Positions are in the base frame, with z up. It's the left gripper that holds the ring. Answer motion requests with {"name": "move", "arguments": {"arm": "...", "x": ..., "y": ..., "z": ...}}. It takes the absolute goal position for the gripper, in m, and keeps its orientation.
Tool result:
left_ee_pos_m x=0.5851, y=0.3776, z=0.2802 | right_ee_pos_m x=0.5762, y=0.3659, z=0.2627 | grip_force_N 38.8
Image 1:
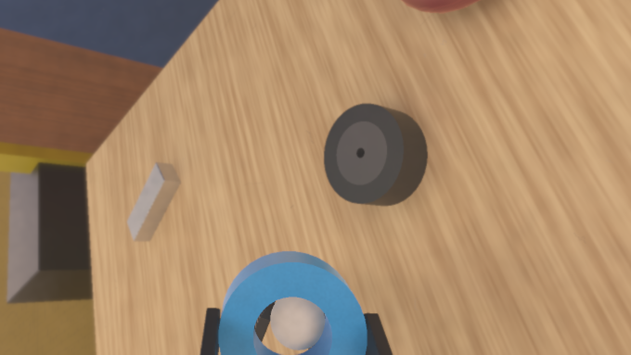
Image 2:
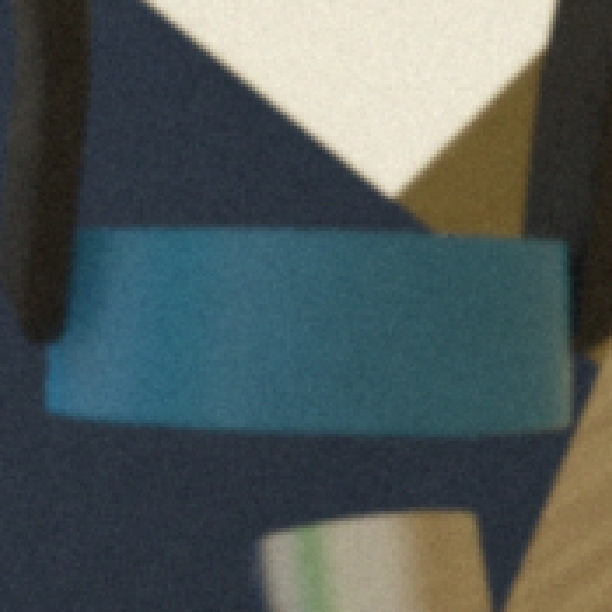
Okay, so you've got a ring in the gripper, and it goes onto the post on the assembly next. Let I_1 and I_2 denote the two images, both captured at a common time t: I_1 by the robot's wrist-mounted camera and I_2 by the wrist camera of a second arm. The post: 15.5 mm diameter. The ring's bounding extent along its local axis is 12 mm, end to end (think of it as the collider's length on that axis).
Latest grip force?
38.8 N
